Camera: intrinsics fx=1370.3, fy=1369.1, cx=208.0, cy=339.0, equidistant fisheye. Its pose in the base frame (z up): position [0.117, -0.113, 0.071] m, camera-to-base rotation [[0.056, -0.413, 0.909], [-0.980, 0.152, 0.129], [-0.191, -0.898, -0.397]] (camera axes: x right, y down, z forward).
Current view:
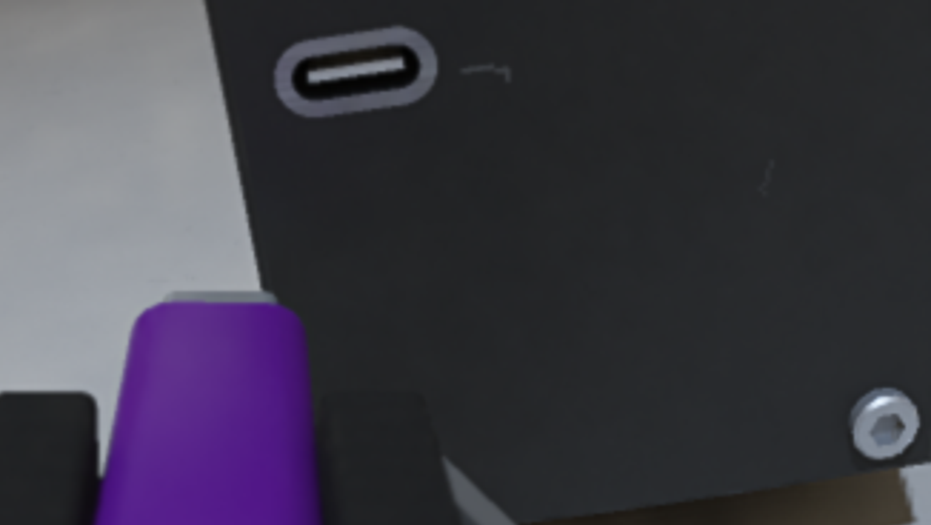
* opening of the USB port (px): (355, 72)
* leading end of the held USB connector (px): (220, 306)
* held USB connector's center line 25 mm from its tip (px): (211, 485)
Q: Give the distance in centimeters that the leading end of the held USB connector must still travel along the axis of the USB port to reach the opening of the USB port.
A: Can't tell exactly from nearly end-on: about 0.20 to 1.30 cm. A look from the side would settle it.
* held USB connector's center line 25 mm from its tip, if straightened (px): (179, 489)
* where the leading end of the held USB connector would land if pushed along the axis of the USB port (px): (226, 281)
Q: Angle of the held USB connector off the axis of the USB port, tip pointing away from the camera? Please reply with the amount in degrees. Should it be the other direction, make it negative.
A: +1
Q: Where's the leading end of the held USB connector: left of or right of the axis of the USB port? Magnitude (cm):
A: left, 0.71 cm
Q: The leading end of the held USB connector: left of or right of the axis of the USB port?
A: left
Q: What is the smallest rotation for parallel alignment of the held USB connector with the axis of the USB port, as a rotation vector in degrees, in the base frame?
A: [0, 0, -4]
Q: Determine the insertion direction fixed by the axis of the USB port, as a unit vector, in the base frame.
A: [1.00, -0.04, 0.00]
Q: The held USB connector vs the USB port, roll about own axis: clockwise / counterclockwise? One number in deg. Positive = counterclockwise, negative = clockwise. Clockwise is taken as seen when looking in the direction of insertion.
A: -11
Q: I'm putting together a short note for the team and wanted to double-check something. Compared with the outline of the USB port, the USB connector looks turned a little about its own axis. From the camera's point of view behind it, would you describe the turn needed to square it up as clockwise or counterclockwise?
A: Counterclockwise
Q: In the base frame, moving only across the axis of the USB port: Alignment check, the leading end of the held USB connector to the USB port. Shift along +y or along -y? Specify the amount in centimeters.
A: -y, 1.18 cm
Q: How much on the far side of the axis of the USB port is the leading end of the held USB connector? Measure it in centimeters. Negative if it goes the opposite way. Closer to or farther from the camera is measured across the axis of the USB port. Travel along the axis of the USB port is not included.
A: +1.69
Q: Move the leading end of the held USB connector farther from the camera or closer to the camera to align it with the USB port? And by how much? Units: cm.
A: closer, 1.69 cm
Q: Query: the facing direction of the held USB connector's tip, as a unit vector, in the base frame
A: [1.00, 0.03, 0.00]
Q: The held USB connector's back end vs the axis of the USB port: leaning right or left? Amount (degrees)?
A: right, 4°
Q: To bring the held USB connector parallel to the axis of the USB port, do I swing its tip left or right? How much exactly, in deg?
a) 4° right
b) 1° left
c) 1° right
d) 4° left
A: a
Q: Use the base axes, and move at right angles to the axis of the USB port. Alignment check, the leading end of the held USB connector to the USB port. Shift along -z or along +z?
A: +z
